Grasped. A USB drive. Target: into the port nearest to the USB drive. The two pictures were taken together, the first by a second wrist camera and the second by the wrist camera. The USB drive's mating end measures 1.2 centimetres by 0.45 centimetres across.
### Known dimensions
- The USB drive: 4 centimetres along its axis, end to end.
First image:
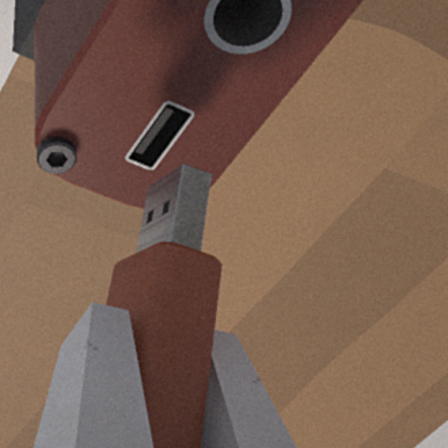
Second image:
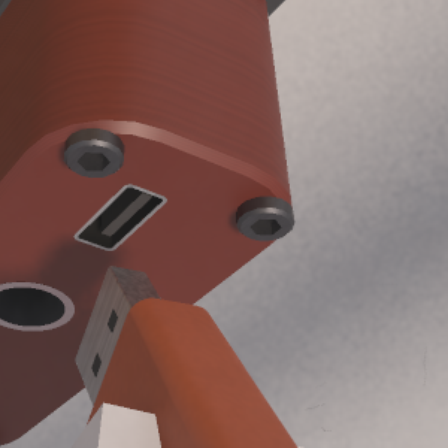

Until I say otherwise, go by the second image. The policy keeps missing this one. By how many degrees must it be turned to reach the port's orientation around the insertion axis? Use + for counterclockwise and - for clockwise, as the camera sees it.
-7°
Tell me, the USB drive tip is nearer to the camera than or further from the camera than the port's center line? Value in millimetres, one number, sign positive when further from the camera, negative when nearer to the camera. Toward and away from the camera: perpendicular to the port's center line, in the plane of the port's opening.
+1.2
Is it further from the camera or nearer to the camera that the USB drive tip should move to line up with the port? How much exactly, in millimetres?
1.2 mm nearer
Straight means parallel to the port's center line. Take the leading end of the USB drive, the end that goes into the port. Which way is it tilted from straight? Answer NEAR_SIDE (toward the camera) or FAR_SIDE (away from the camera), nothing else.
FAR_SIDE
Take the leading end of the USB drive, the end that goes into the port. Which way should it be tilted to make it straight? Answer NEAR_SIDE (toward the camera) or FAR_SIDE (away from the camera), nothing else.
NEAR_SIDE
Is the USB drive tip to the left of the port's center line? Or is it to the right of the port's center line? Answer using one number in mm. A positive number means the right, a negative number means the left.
-0.8
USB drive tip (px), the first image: [178, 179]
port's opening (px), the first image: [159, 136]
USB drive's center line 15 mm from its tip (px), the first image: [161, 283]
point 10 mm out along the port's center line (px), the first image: [170, 177]
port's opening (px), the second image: [119, 218]
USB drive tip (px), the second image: [109, 316]
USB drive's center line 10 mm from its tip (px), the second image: [136, 371]
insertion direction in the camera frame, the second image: [0.05, -0.71, 0.70]
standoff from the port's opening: 11.9 mm
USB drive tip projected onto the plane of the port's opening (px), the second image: [112, 224]
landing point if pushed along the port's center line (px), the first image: [164, 130]
